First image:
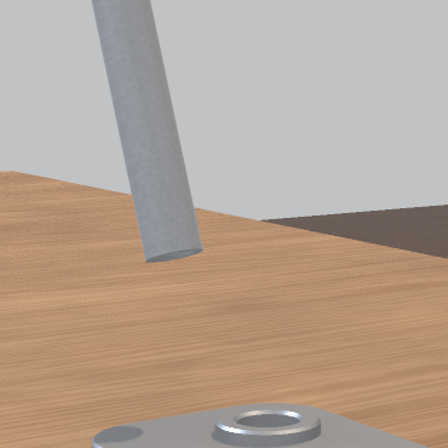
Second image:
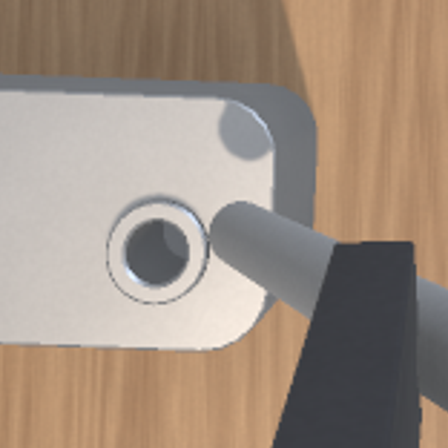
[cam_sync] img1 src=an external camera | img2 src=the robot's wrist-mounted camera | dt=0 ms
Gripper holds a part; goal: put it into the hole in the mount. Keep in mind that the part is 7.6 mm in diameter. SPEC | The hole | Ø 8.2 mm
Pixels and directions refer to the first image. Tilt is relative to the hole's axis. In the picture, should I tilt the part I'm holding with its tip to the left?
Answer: Yes

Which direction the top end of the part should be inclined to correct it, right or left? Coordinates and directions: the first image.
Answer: It should be inclined to the right.

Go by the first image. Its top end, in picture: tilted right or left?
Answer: left

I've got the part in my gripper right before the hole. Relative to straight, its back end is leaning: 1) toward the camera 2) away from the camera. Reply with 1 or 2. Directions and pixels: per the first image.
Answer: 2

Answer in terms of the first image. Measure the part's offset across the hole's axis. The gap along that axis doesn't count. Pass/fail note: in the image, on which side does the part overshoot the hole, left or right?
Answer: Left

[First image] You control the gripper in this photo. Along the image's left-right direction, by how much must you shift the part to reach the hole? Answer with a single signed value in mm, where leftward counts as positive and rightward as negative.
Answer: -12.1 mm

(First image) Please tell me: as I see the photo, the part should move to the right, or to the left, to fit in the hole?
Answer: To the right

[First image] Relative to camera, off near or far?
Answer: Far

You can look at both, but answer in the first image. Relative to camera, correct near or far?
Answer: Near
